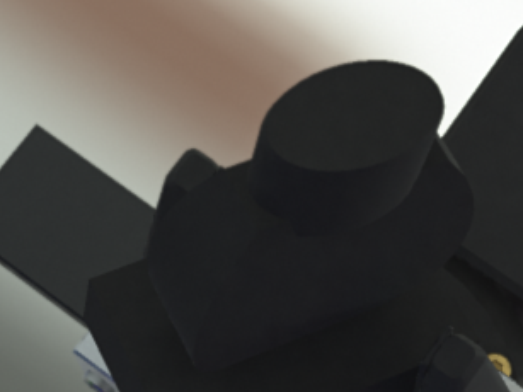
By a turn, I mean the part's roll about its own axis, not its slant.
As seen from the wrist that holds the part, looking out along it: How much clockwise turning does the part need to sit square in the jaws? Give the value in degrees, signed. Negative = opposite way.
27

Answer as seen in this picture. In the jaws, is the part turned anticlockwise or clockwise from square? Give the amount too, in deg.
Clockwise, 27°

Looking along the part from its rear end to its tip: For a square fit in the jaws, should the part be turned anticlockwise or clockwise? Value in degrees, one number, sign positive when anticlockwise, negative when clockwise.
-27
